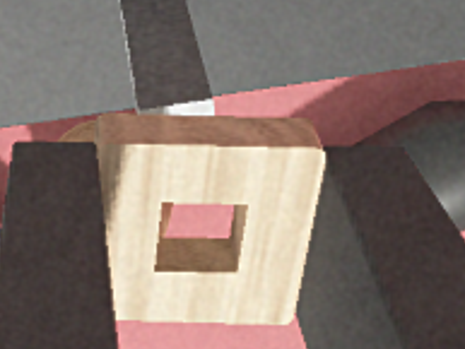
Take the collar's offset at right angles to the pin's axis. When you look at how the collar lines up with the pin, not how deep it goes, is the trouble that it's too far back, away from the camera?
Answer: Yes

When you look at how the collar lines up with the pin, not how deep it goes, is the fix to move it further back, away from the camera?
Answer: No

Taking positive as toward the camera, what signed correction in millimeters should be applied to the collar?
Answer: +4.4 mm

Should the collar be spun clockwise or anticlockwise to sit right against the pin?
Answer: anticlockwise

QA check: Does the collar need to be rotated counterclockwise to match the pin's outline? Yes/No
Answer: Yes

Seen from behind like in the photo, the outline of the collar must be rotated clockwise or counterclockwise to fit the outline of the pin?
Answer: counterclockwise
